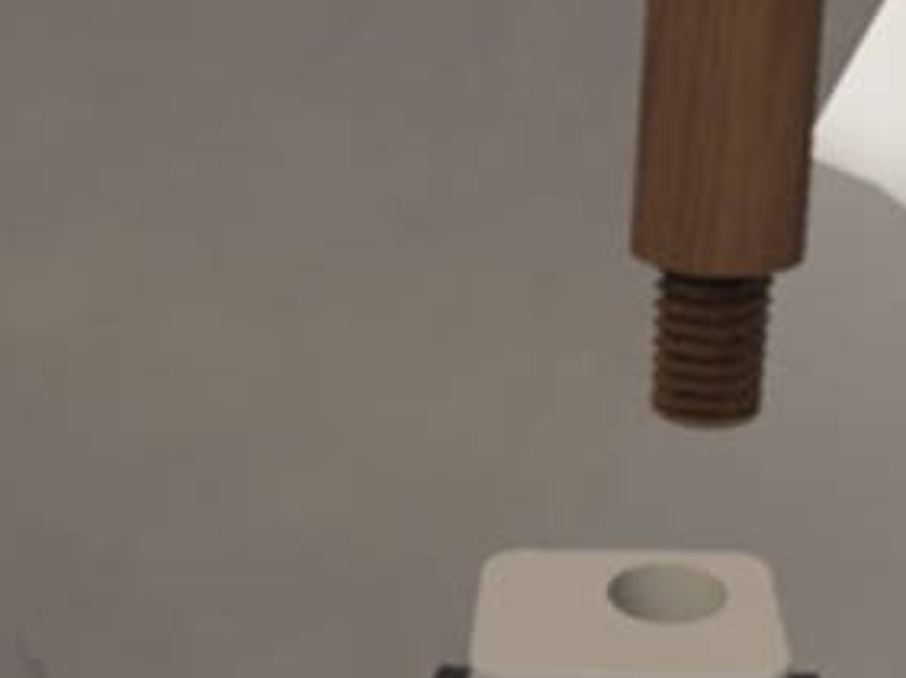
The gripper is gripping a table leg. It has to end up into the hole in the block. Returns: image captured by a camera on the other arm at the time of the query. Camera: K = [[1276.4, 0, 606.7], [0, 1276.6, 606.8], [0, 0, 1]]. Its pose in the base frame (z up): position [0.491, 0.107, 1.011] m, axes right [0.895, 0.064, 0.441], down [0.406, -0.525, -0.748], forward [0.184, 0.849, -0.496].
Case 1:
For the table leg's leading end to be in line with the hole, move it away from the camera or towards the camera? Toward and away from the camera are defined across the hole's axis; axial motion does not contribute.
towards
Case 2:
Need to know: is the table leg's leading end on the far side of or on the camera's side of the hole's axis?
far side
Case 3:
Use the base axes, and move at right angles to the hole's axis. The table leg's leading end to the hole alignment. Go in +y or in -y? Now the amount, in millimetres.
-y, 8 mm
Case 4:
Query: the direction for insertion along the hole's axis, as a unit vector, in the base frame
[0.43, -0.02, -0.90]
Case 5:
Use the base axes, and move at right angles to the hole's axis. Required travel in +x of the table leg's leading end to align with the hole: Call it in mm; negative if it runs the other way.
-4
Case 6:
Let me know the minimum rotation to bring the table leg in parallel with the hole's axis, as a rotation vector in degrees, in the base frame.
[0, -1, 0]
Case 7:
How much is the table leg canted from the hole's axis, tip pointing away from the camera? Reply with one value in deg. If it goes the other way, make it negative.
-1
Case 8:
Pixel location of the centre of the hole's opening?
(667, 592)
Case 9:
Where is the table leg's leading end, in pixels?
(704, 409)
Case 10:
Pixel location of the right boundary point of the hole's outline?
(727, 595)
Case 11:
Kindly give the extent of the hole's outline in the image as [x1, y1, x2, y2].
[607, 563, 727, 623]
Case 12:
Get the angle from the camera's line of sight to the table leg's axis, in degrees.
69°
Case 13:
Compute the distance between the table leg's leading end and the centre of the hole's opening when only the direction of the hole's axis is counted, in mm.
25 mm
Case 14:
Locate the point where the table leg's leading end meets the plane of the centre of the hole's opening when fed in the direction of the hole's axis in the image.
(695, 565)
